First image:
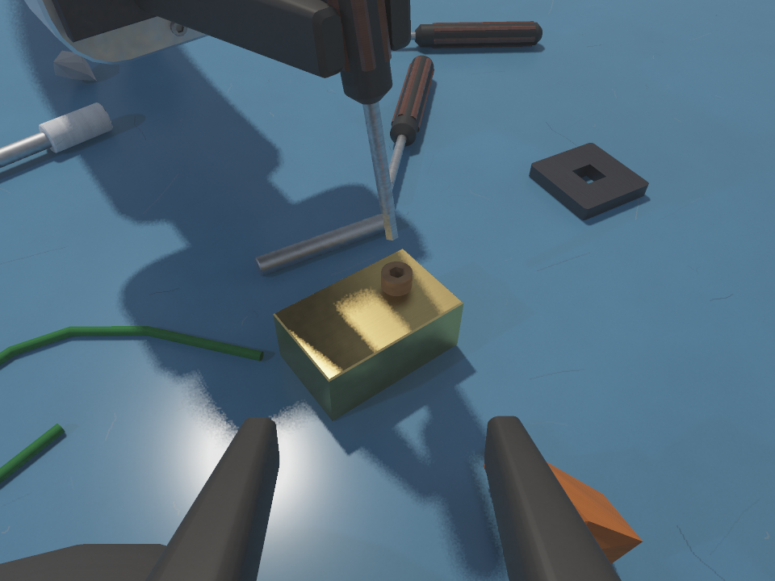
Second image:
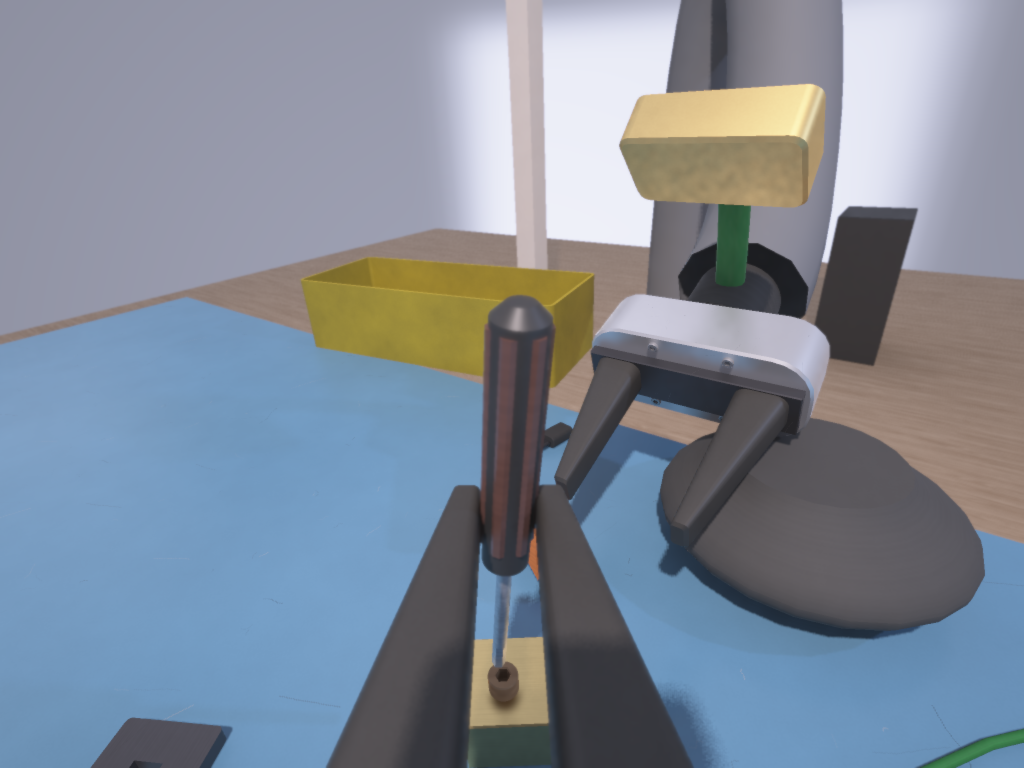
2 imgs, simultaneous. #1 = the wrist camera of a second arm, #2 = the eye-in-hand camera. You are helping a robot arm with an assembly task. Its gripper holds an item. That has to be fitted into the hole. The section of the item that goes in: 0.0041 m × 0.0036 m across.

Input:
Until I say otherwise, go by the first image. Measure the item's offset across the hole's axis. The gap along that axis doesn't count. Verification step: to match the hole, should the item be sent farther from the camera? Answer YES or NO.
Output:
NO

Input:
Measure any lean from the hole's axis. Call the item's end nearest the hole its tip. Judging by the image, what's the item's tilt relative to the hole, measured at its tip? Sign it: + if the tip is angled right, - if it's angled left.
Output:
8°

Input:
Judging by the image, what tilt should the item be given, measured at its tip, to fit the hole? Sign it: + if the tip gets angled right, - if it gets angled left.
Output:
-8°

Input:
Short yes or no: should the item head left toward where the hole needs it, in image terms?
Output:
No

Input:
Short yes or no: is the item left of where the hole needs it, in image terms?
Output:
Yes
